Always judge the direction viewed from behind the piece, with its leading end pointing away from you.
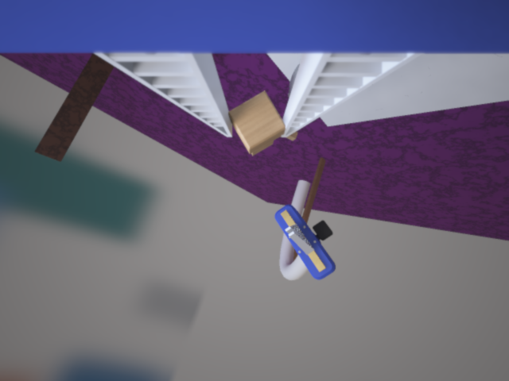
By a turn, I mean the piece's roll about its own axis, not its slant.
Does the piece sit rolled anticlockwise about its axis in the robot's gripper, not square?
Yes
